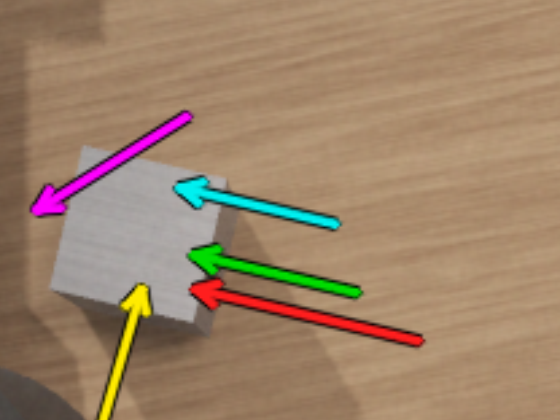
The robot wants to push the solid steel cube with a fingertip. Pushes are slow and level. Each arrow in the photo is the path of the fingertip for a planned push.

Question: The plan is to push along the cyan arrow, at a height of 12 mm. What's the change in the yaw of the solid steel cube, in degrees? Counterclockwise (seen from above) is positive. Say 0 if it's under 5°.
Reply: 51
